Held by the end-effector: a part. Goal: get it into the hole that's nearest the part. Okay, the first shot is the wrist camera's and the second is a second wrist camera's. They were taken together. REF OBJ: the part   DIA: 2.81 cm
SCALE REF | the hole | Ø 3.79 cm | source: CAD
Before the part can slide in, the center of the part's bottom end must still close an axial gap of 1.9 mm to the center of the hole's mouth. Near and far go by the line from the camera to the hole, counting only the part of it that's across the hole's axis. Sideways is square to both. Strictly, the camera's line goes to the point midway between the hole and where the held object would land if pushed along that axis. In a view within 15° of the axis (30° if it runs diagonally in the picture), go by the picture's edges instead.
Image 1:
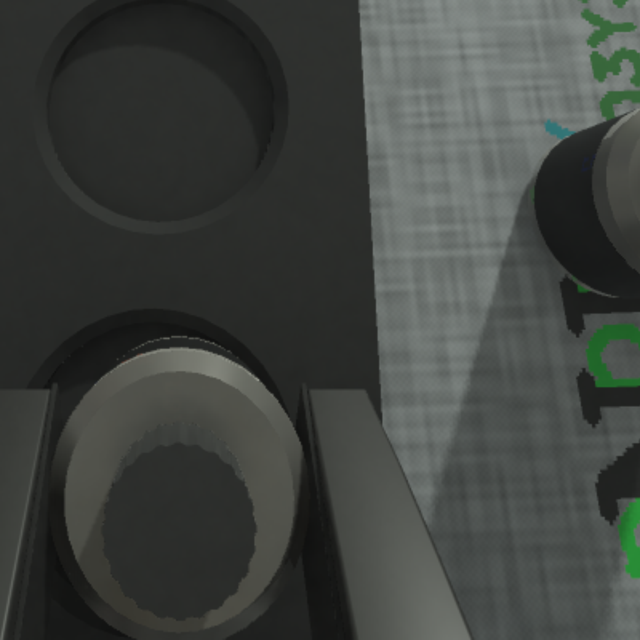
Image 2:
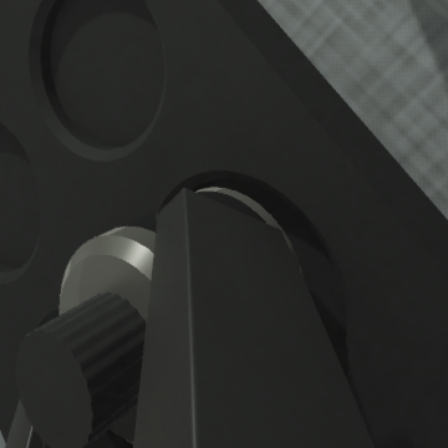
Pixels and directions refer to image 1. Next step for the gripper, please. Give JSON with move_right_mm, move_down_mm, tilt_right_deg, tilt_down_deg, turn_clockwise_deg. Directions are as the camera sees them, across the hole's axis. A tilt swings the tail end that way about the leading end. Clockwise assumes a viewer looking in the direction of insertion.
{"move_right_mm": -4.0, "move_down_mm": 3.1, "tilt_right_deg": 0, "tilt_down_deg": 0, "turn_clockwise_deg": 0}
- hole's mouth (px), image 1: (151, 464)
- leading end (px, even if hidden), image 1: (179, 442)
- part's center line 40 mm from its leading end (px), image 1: (179, 521)
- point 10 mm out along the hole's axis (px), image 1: (148, 480)
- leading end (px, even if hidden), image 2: (235, 266)
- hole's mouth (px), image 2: (238, 290)
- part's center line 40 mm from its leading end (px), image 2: (66, 381)
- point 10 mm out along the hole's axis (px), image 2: (207, 314)
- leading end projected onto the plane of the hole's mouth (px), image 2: (241, 262)
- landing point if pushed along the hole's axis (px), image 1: (179, 439)
